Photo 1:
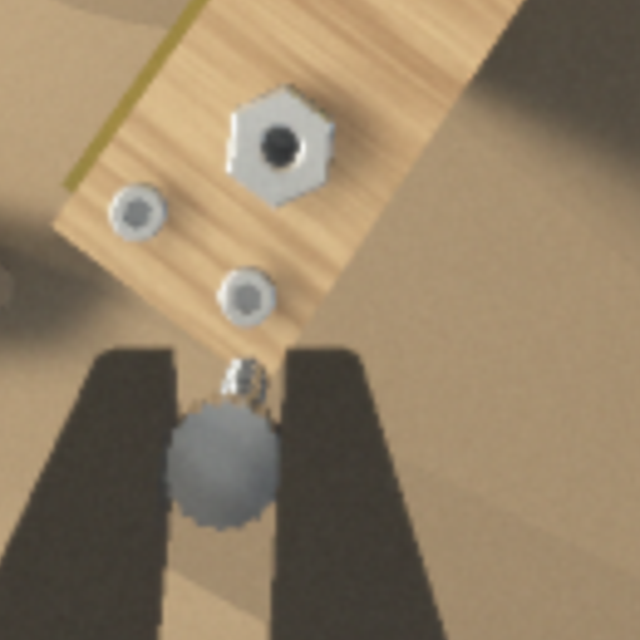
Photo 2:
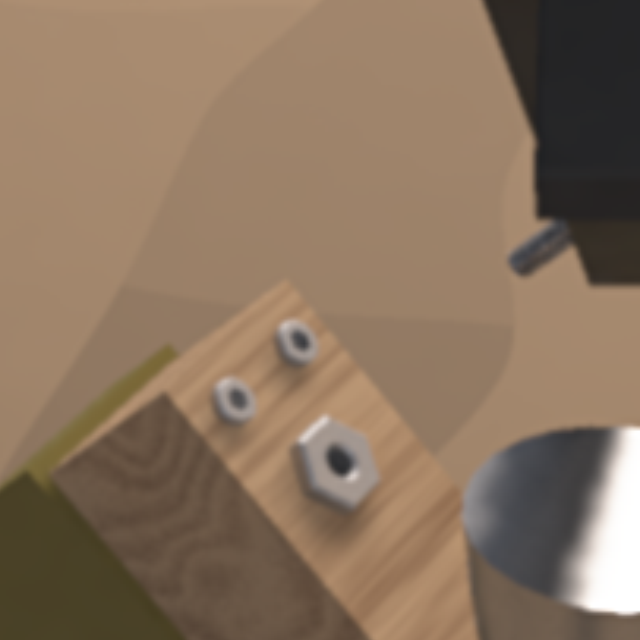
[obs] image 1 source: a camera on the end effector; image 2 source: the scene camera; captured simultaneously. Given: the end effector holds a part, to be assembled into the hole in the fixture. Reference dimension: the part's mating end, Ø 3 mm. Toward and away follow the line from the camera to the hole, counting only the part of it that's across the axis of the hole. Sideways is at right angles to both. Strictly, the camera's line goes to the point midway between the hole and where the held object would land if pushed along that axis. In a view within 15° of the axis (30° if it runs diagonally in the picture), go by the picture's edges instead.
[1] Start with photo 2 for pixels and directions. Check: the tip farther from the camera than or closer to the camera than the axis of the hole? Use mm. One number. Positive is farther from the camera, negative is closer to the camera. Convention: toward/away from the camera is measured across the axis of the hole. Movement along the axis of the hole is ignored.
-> -6

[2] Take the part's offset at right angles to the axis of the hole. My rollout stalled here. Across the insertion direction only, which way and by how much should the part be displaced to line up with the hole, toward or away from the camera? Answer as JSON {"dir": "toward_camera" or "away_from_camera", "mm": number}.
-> {"dir": "away_from_camera", "mm": 6}
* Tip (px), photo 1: (247, 378)
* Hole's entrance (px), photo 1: (280, 148)
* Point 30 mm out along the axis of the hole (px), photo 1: (259, 216)
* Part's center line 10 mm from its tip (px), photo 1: (234, 424)
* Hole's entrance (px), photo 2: (342, 460)
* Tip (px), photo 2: (519, 264)
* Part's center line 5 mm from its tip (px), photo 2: (552, 240)
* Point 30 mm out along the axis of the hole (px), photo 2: (525, 341)
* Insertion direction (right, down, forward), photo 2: [-0.59, 0.39, 0.71]
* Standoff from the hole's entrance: 40 mm
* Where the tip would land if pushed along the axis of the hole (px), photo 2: (272, 432)
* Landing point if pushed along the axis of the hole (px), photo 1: (278, 252)
